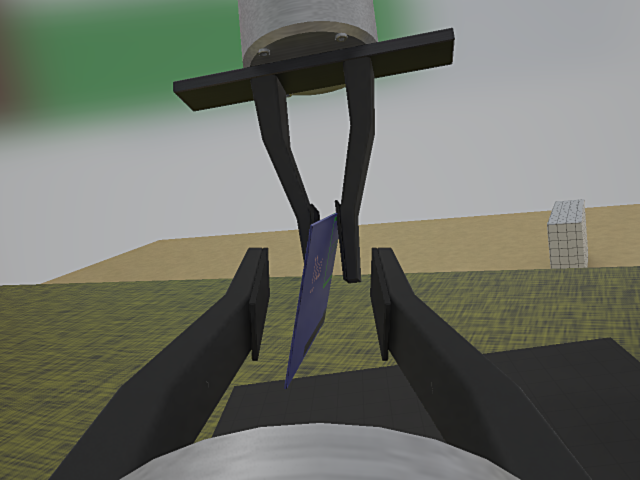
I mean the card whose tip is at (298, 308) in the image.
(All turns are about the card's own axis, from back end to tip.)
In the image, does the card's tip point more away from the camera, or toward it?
Toward
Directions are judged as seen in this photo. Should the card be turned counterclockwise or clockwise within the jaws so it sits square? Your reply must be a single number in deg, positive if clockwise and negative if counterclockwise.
-18.1
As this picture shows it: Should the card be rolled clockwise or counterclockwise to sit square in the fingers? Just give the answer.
Counterclockwise
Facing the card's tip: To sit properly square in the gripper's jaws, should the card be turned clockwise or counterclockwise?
Counterclockwise
